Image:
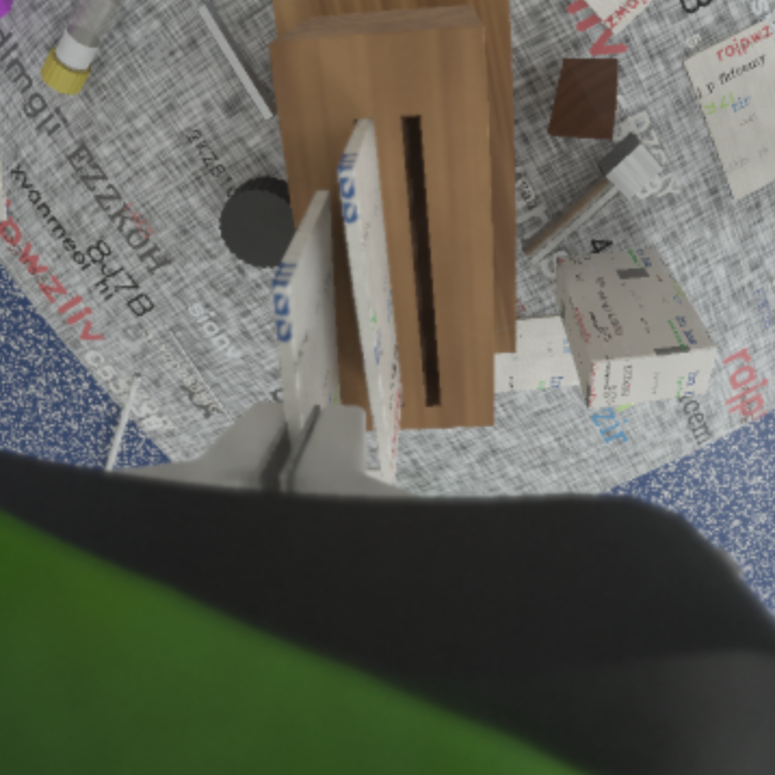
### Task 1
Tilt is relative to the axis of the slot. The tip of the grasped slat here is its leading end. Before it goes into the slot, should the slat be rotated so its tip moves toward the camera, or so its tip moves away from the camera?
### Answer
It should be rotated so its tip moves toward the camera.

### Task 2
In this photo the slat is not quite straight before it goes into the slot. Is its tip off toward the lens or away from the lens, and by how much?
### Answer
Away from the lens, 5°

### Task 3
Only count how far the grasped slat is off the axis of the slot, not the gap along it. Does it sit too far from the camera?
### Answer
Yes.

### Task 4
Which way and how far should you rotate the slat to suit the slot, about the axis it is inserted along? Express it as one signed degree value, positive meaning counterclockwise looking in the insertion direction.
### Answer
+4°

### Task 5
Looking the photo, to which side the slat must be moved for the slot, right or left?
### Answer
Right

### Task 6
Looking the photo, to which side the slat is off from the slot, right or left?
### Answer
Left

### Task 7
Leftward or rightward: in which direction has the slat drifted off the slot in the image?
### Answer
Leftward
